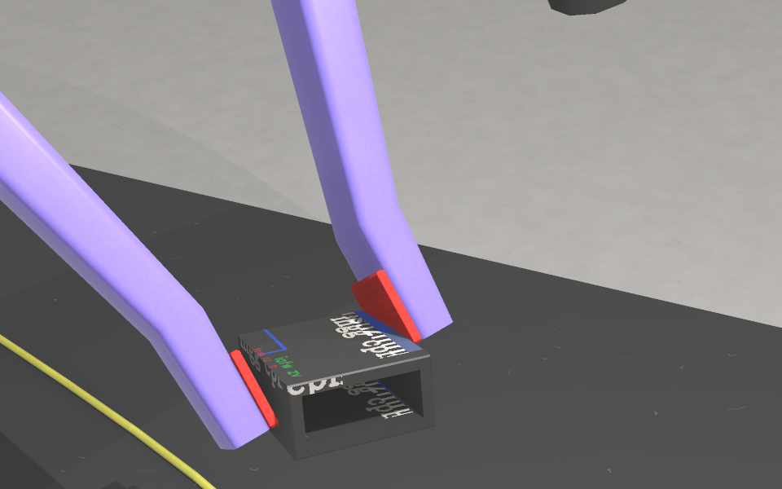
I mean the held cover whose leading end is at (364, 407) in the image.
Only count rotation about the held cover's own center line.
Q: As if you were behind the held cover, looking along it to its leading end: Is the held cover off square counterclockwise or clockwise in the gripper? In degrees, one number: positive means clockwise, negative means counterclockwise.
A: -17
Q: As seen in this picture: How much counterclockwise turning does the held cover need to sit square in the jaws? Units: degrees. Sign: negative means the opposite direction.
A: 17
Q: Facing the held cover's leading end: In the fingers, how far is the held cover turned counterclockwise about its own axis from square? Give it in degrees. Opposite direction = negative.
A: -17
